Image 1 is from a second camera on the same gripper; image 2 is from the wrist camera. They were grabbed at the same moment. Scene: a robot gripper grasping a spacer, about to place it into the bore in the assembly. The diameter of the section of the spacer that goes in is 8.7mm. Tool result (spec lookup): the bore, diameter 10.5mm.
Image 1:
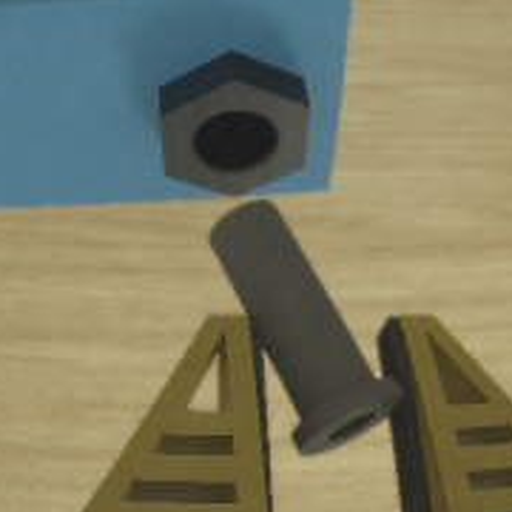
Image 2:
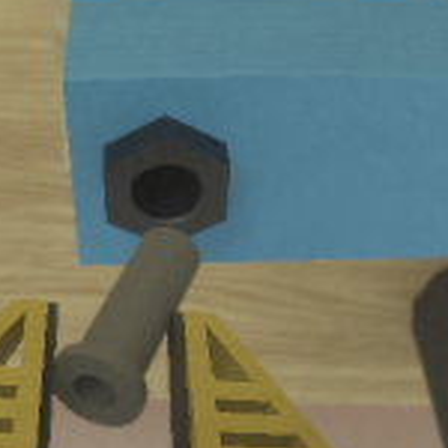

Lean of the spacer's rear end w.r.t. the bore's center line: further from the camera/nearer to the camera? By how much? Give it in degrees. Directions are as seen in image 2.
6 deg nearer
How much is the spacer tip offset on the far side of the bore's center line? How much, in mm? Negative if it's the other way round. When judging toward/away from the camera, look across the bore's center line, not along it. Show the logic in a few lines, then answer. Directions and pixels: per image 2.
Image 2: leading end at (170, 253), bore at (166, 194)
Image 1: leading end at (243, 225), bore at (235, 143)
Let g be the gap along the axis, d the offset away from image 2's camera, and s the offset to the right in image 2
s ≈ 0.0 mm
In image 2 it looks 7.9 mm out along the axis: 0.64 g + 0.77 d = 7.9
In image 1 it looks 9.3 mm out along the axis: 0.73 g - 0.69 d - 0.02 s = 9.3
Solving: g = 12.6 mm, d = -0.2 mm
So: -0.2
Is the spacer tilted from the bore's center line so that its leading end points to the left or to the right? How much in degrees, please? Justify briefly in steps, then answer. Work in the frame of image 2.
Leading end at (170, 253)
20 mm back along its center line: (115, 354)
If it were straight, that would be at (176, 370)
The difference has a component of 60.4 px to the left
At about 8.4 px/mm, that's 60.4 / 8.4 = 7.2 mm
Its rear end leans asin(7.2 / 20) = 21° that way, so its leading end points to the right
So: 21 deg right
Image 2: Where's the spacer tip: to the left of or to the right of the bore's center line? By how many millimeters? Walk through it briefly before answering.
Leading end at (170, 253), bore at (166, 194)
Gap along the axis ≈ 12.6 mm
Pushed straight in, it lands at (166, 193)
Its miss has a component of 0.2 px to the right
Scale that way ≈ 6.84 px/mm
Offset = 0.2 / 6.84 = 0.0 mm
So: 0.0 mm
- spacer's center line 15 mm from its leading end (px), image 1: (302, 333)
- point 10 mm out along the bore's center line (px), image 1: (241, 206)
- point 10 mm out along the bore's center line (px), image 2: (169, 241)
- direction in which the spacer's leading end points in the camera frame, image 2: [0.37, -0.61, 0.70]
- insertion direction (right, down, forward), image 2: [0.00, -0.71, 0.71]
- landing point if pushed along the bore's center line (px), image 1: (235, 144)
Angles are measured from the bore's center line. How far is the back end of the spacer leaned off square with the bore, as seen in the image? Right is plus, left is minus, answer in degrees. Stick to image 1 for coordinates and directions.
21°
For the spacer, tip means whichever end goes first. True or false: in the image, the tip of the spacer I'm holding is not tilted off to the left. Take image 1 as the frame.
False
